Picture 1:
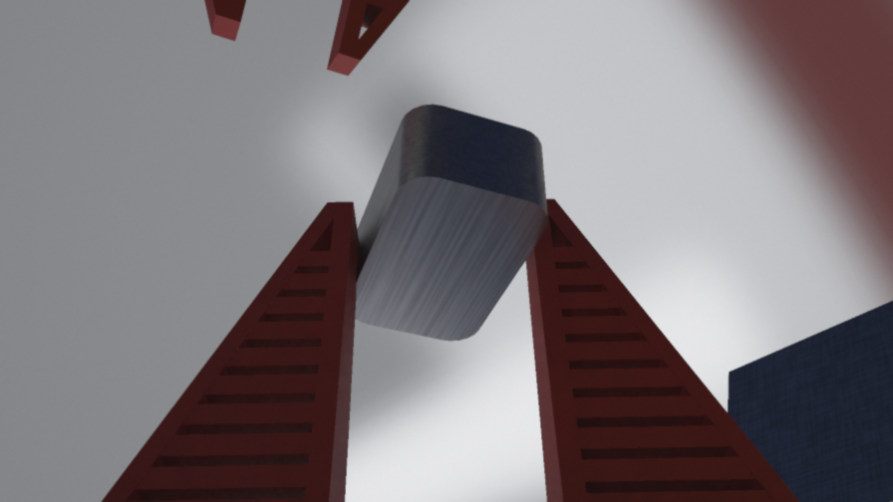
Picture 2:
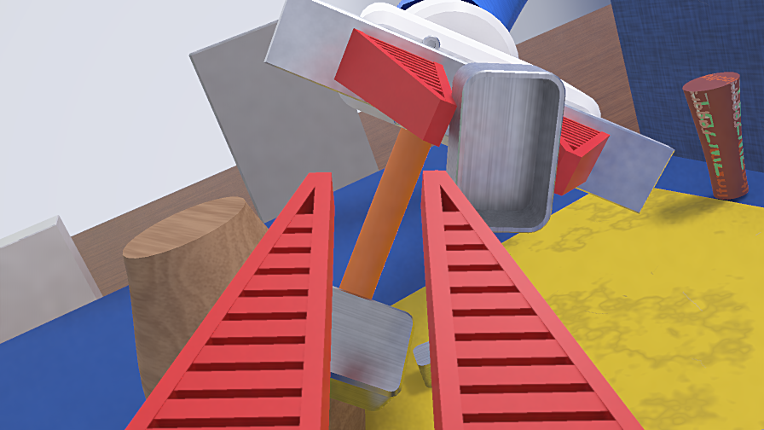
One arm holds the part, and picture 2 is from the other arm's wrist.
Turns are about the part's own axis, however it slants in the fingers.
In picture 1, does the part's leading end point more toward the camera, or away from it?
away

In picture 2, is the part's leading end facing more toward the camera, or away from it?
toward

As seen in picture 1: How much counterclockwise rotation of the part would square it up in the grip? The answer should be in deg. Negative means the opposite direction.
20
